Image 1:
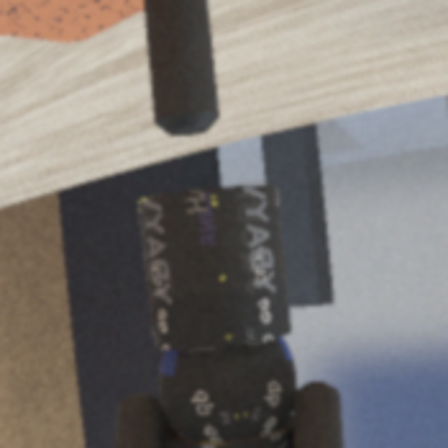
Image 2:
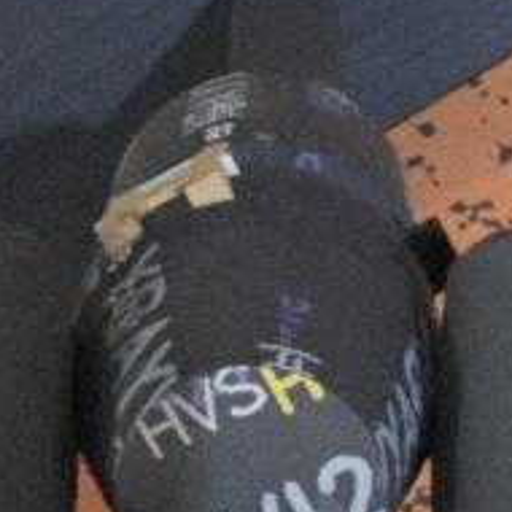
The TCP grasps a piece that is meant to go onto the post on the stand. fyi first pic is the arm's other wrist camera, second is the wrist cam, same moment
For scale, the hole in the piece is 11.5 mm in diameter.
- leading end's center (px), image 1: (207, 193)
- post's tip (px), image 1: (188, 132)
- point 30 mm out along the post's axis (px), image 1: (206, 319)
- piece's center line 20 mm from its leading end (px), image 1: (221, 319)
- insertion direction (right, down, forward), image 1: [-0.10, -0.99, -0.12]
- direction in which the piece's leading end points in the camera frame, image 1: [-0.11, -0.98, -0.17]
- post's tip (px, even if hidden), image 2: (289, 175)
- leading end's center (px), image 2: (260, 219)
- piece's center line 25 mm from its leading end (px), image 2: (257, 321)
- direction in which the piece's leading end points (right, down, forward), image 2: [0.04, -0.25, 0.97]
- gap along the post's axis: 10.3 mm
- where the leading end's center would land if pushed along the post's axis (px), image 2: (261, 178)
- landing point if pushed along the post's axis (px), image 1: (201, 130)
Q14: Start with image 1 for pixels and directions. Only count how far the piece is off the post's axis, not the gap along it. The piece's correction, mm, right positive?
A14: -2.1 mm
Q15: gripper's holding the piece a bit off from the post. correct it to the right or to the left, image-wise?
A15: to the left
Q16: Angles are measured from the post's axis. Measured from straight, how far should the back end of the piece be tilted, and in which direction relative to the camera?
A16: 3°, toward the camera
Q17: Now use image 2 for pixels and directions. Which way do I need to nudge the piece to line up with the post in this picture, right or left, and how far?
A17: Right, 2.1 mm
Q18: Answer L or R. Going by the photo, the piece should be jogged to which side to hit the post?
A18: R
